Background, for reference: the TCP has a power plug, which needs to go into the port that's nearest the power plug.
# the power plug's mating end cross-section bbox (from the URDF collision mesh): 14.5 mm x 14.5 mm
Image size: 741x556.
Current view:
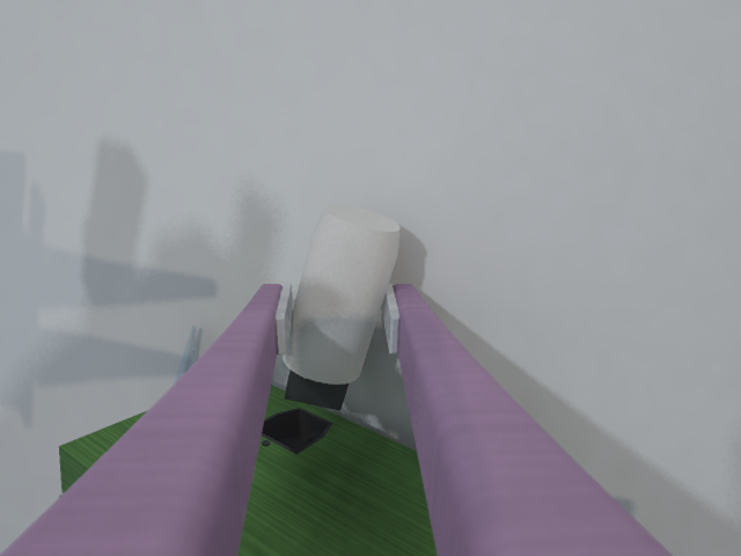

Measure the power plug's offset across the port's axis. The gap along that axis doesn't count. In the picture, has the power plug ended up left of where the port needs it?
No

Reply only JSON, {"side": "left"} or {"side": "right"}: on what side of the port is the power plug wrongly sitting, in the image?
{"side": "right"}

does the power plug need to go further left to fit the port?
yes

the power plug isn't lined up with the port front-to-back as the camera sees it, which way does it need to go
forward, toward the camera

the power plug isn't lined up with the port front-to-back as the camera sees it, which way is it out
back, away from the camera

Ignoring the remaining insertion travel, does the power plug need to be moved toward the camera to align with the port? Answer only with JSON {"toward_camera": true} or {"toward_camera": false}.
{"toward_camera": true}

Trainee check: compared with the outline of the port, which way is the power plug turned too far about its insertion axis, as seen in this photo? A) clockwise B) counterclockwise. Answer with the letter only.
B

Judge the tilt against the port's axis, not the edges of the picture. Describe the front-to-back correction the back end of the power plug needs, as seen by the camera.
Leaning away from the camera

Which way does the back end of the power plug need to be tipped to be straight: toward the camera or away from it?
The back end needs to be tipped away from the camera.

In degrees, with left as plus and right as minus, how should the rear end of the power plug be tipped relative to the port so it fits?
+10°

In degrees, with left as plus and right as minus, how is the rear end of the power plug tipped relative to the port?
-10°
